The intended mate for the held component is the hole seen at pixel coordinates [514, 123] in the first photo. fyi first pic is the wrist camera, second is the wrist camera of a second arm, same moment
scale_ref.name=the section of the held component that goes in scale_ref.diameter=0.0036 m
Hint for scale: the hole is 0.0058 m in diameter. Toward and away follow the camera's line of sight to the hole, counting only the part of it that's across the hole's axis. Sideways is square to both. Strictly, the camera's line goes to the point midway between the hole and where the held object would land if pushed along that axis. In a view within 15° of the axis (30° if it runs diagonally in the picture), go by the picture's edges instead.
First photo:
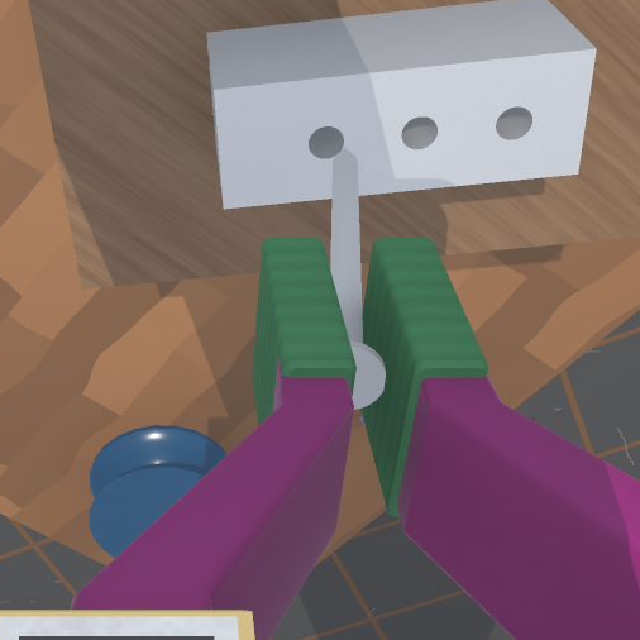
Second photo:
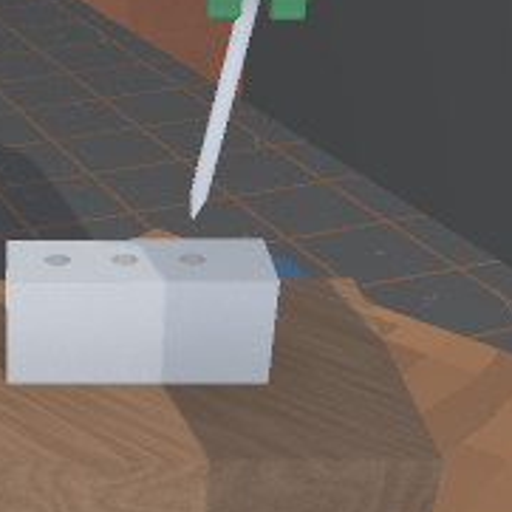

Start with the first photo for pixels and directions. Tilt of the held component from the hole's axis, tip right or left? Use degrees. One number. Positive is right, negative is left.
6
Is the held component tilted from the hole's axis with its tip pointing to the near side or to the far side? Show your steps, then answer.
Tip at (345, 149)
30 mm back along its center line: (345, 241)
If it were straight, that would be at (382, 255)
The difference has a component of 27.2 px to the near side
At about 6.72 px/mm, that's 27.2 / 6.72 = 4.0 mm
Its back end leans asin(4.0 / 30) = 8° that way, so its tip points to the far side
So: far side
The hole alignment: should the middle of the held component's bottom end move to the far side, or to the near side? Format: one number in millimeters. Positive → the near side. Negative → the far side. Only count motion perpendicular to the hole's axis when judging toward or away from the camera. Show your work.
The first photo: tip at (345, 149), hole at (514, 123)
The second photo: tip at (192, 218), hole at (57, 260)
Let g be the gap along the axis, d the offset away from the first photo's camera, and s the offset to the right in the first photo
s ≈ -23.8 mm
In the first photo it looks -10.9 mm out along the axis: 0.52 g + 0.85 d + 0.11 s = -10.9
In the second photo it looks 9.2 mm out along the axis: 0.9 g + 0.38 d - 0.21 s = 9.2
Solving: g = 11.8 mm, d = -17.0 mm
So: -17.0
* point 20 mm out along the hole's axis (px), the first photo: (555, 182)
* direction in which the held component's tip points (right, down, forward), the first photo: [0.16, -0.52, 0.84]
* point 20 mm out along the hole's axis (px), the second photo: (58, 176)
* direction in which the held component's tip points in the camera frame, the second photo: [-0.12, 0.80, 0.59]
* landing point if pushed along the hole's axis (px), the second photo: (188, 268)
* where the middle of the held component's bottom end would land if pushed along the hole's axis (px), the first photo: (333, 115)
